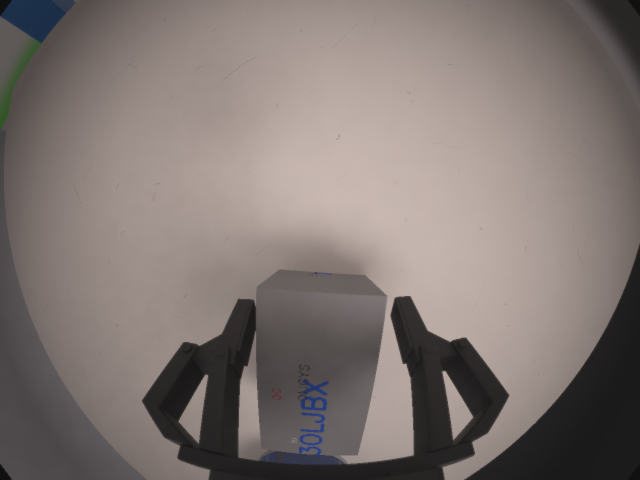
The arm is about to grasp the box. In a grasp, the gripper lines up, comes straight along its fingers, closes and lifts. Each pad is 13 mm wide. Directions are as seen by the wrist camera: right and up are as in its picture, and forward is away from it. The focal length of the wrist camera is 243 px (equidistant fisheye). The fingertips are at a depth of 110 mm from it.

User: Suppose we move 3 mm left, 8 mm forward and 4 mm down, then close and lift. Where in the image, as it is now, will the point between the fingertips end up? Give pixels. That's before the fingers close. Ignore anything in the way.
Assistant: [318, 312]

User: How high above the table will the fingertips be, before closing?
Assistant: 28 mm

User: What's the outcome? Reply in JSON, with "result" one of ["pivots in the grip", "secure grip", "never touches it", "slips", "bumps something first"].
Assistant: {"result": "secure grip"}

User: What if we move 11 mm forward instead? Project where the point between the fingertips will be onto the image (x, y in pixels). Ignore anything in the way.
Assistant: [323, 303]
